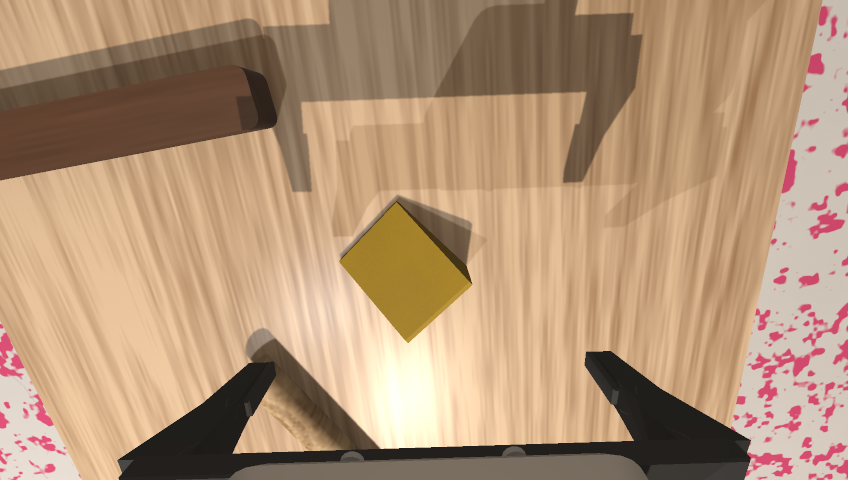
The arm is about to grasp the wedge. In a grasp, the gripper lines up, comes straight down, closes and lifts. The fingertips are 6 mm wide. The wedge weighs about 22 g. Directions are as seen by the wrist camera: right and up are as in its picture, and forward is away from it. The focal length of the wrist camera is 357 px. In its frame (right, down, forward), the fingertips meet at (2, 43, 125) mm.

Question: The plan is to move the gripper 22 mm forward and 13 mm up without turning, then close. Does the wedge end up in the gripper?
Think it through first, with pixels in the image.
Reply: Open fingertips: (298, 317) and (561, 308)
Their height above the table: 31 mm
Way in: clear.
Between the pads: nothing. They close 9 mm short of it.
Answer: No

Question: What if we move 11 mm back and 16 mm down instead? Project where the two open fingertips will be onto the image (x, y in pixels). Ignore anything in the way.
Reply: (261, 430) and (600, 419)
